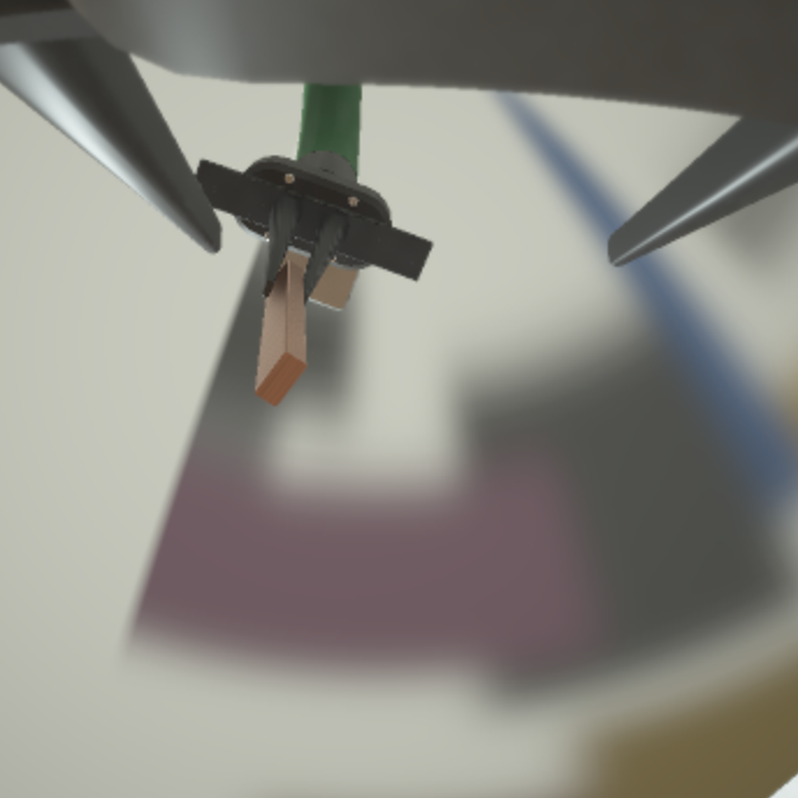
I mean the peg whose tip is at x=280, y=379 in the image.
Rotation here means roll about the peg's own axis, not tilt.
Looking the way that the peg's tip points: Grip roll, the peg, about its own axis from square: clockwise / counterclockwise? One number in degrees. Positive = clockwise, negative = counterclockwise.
-16

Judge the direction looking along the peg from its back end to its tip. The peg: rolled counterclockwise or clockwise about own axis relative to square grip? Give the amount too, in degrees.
16 degrees counterclockwise

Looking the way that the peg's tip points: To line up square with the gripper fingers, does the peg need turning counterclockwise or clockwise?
clockwise

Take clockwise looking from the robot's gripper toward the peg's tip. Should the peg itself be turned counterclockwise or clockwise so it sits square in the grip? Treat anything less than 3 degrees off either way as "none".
clockwise
